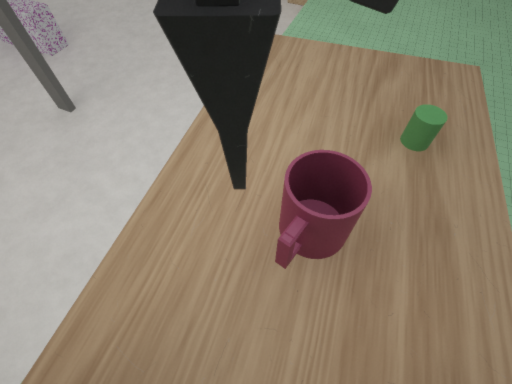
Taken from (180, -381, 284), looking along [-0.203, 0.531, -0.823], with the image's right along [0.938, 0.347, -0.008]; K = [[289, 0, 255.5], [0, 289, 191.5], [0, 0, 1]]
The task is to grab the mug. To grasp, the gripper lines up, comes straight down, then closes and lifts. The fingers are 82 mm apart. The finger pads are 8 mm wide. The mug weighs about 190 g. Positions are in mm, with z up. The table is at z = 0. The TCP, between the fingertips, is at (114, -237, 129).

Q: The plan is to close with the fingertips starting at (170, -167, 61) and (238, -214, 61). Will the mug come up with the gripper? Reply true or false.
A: false
